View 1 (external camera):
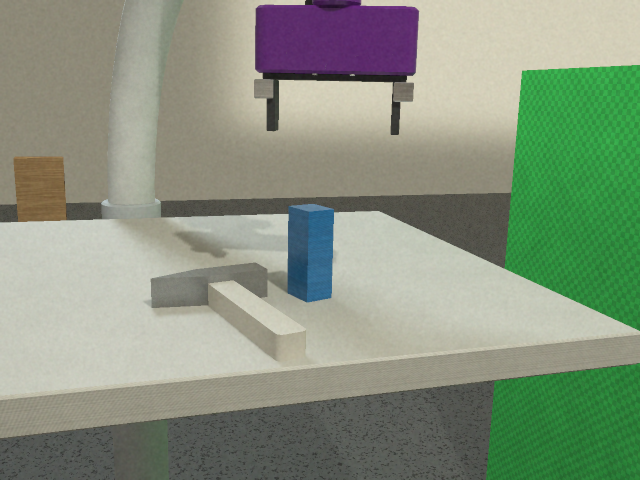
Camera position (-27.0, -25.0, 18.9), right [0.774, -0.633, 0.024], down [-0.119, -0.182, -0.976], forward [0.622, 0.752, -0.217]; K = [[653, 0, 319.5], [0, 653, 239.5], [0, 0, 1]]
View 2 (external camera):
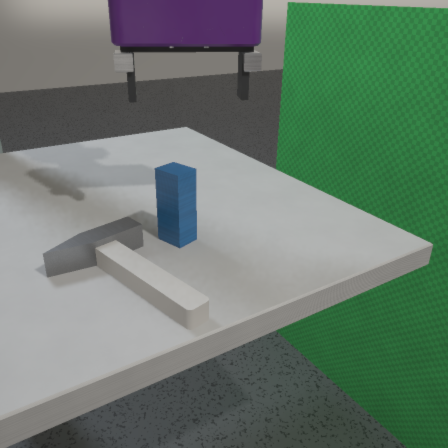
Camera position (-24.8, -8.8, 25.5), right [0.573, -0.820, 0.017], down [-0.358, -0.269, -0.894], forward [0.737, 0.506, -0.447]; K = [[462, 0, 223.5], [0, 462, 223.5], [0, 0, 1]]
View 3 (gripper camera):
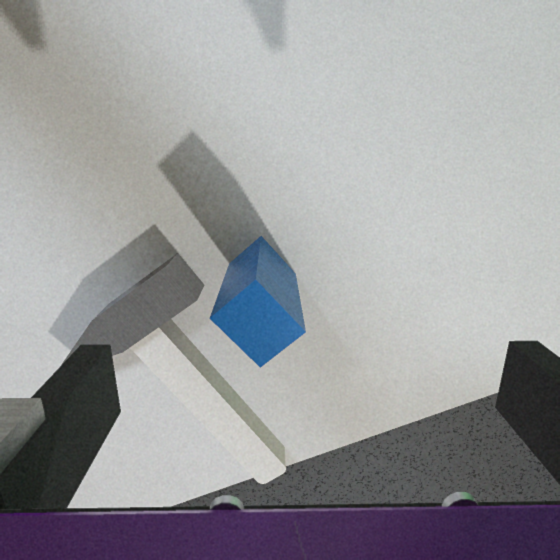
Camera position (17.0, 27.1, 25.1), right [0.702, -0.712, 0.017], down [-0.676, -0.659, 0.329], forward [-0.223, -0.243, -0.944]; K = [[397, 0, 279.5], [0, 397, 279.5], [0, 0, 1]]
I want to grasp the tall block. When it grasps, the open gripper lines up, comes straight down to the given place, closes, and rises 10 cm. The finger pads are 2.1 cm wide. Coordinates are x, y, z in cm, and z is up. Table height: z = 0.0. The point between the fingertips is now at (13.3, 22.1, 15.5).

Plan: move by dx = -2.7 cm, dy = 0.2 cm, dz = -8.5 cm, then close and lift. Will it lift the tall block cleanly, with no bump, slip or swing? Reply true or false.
true

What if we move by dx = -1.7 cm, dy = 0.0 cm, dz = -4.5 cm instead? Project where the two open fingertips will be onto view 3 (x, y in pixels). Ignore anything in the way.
(131, 341) and (403, 339)

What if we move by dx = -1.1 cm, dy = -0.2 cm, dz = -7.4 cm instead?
(165, 305) and (396, 303)

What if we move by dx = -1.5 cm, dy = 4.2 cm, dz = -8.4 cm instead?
(89, 240) and (322, 239)

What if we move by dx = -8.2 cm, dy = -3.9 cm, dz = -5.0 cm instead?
(115, 476) and (345, 473)

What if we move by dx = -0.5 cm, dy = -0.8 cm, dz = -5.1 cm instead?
(170, 326) and (433, 324)

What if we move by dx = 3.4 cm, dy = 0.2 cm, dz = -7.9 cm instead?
(226, 227) and (465, 226)

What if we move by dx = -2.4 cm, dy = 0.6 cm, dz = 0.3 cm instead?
(44, 425) and (426, 420)
